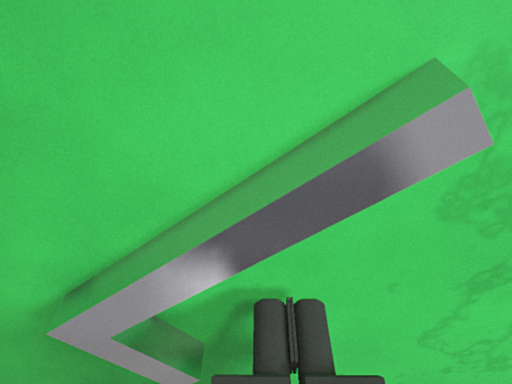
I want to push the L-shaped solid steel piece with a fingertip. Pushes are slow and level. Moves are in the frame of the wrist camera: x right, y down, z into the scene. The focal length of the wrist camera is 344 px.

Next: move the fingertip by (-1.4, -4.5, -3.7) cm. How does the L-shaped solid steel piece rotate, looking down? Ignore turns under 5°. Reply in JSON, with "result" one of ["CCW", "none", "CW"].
{"result": "CCW"}

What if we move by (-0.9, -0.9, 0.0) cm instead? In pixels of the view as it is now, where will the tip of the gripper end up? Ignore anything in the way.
(263, 277)

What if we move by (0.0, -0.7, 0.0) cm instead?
(288, 282)

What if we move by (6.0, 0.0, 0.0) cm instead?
(458, 303)
